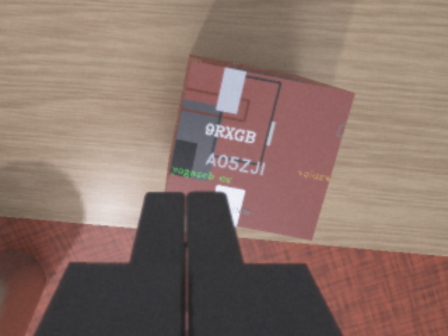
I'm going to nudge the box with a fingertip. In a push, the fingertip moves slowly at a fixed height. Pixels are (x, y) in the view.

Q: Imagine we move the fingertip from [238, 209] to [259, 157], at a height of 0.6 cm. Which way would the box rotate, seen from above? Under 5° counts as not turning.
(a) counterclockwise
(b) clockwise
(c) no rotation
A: a
